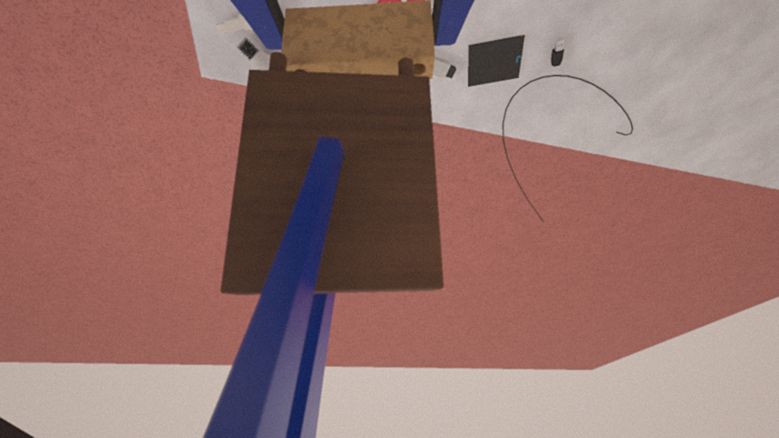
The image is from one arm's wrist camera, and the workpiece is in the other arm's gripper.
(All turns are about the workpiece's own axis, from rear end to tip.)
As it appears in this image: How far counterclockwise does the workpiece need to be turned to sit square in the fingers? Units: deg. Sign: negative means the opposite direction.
4
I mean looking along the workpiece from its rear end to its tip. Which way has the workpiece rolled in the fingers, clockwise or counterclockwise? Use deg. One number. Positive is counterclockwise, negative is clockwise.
-4
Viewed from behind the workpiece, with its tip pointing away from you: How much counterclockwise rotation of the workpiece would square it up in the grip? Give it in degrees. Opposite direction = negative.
4
